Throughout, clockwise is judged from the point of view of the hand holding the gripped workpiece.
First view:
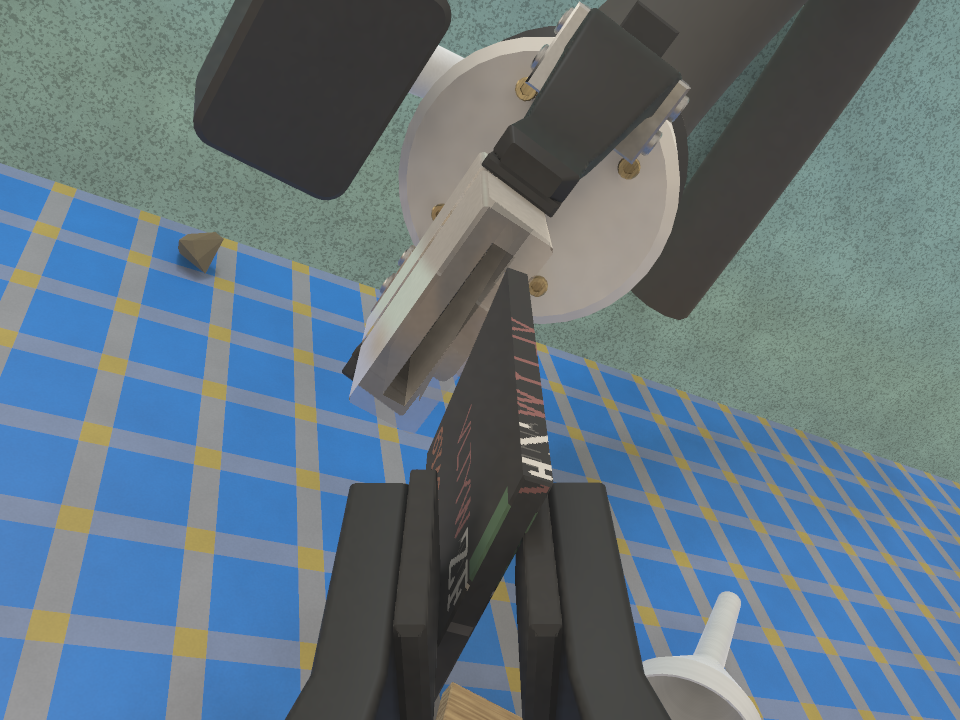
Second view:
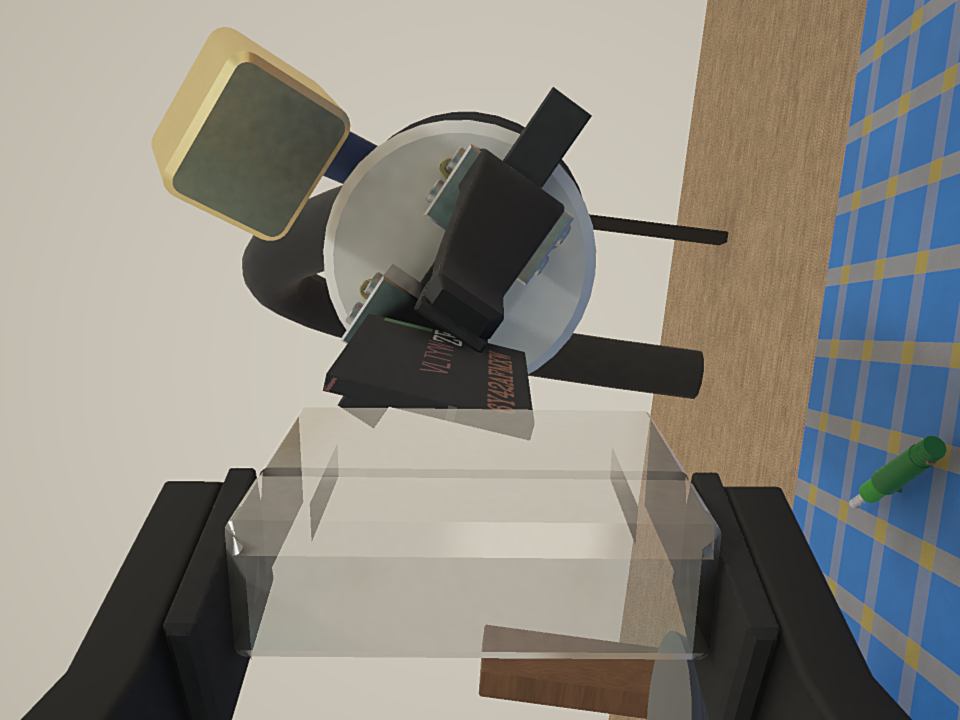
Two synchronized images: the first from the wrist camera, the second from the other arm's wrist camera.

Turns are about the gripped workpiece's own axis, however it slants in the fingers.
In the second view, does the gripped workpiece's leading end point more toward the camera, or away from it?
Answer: toward
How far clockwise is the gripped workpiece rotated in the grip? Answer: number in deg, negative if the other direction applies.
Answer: 21
